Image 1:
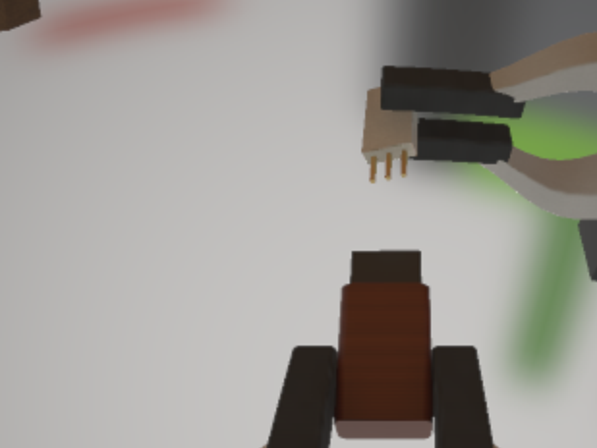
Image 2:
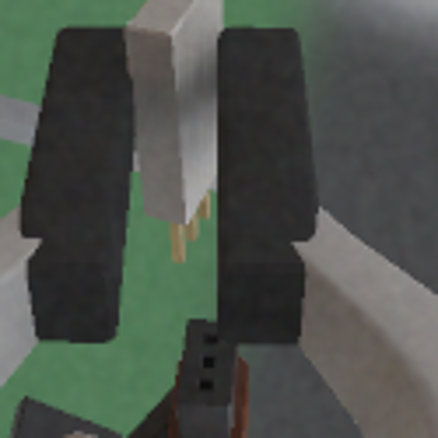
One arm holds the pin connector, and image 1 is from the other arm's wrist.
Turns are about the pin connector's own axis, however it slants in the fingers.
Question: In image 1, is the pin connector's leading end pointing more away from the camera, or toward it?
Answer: Toward
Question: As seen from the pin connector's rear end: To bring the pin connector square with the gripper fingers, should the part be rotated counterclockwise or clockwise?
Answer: Counterclockwise
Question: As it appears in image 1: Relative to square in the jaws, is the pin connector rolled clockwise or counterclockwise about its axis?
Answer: Counterclockwise
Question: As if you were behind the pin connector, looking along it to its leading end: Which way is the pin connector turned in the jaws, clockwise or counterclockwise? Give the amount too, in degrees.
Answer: Clockwise, 21.4 degrees
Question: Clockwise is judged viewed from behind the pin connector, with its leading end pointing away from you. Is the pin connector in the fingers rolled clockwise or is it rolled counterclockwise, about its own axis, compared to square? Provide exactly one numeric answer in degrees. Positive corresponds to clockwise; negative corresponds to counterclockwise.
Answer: 21.4
